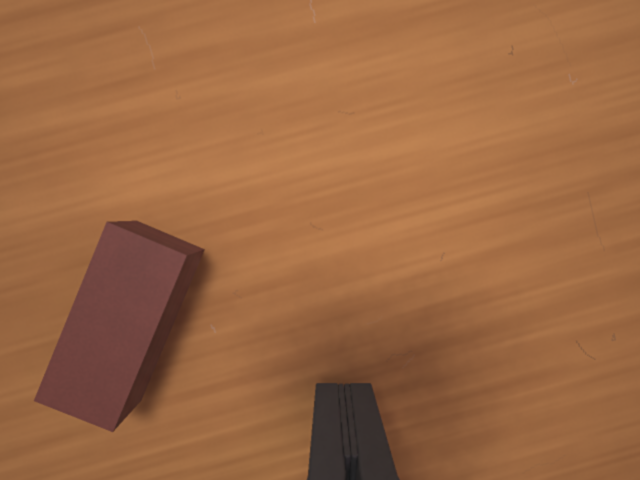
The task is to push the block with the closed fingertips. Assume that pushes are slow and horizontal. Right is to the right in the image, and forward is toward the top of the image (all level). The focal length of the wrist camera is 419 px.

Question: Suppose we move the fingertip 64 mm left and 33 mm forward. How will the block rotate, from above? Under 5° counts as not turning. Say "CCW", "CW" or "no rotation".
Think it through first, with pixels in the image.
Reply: The push goes from (342, 400) to (103, 281).
In the image, it goes mostly left.
The center of mass is at (125, 319).
The push's line passes above the center of mass.
Pushing left, above the center of mass, turns it counterclockwise.
Answer: CCW
